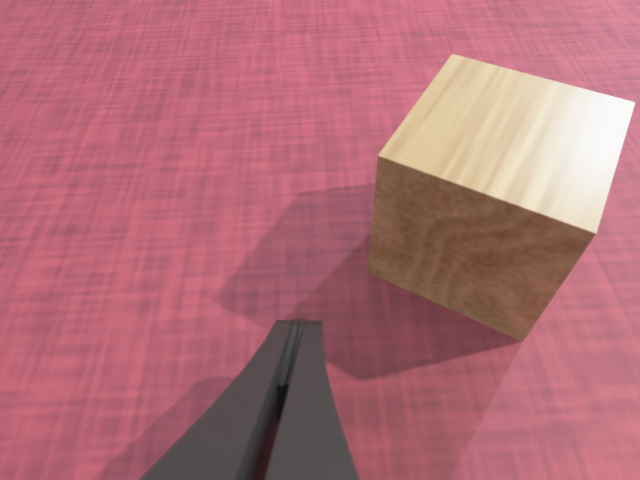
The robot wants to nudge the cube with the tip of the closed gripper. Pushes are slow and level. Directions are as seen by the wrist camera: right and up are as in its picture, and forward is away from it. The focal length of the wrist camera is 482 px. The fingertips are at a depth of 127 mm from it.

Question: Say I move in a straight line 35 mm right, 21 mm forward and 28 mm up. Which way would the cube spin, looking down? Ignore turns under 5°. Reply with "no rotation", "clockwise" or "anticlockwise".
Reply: clockwise
